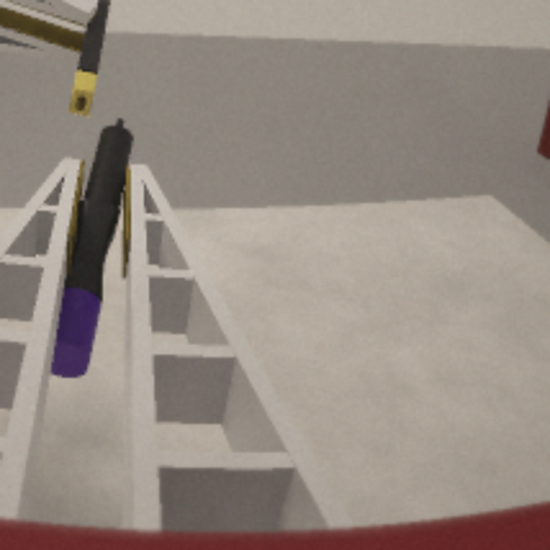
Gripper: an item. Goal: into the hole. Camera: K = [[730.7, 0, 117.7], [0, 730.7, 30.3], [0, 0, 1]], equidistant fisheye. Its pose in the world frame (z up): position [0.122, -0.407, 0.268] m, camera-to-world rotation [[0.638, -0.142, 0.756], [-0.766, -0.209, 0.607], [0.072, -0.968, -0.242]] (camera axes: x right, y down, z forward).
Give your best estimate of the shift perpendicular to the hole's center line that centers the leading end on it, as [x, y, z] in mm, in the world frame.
[-6.0, 6.2, 3.8]

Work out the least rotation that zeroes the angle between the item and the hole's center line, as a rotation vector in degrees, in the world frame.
[0, -2, 3]

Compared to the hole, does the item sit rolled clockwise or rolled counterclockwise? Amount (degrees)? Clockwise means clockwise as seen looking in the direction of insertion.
Can't tell exactly from this view: probably between 28° clockwise and 15° counterclockwise. A closer look or another angle would help.

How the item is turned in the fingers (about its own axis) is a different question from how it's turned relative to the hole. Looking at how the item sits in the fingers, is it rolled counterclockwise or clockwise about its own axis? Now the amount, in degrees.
Unclear from this view: somewhere between 20° clockwise and 23° counterclockwise. A closer look or another angle would help.

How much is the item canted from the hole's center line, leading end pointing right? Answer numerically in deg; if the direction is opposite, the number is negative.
4

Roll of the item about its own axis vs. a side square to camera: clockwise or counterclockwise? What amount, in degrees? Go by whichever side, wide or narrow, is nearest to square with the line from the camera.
Can't tell exactly from this view: somewhere between 12° clockwise and 31° counterclockwise. A closer look or another angle would help.

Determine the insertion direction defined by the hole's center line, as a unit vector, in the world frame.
[0.77, 0.56, 0.31]

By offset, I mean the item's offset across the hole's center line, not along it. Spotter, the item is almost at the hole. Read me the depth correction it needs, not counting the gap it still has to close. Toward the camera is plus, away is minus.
+3.2 mm
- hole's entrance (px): [80, 103]
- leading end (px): [119, 125]
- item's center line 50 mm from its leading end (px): [76, 308]
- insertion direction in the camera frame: [0.08, -0.52, 0.85]
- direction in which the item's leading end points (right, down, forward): [0.14, -0.49, 0.86]
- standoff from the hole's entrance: 1.2 mm
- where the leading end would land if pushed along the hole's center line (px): [120, 121]
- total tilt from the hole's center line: 4°
